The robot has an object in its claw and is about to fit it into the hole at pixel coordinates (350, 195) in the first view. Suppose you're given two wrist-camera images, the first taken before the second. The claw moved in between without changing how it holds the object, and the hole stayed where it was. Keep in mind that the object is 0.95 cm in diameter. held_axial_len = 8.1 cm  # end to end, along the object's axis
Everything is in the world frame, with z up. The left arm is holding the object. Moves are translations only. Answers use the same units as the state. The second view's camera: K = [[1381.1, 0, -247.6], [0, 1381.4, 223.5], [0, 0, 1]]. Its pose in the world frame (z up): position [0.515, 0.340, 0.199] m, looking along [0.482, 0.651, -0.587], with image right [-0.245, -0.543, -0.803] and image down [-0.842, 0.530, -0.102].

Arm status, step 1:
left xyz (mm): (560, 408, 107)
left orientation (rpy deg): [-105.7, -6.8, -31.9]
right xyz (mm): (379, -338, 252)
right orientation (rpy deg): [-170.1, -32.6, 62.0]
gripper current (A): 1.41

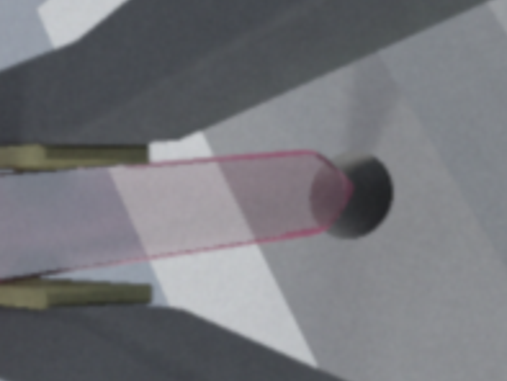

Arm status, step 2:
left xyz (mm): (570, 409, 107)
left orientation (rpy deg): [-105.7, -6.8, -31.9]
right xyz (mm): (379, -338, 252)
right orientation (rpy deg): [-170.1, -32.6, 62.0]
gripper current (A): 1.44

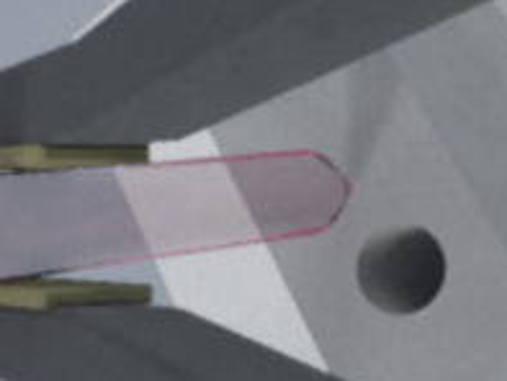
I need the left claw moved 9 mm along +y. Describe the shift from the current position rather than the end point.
(0, 9, 0)
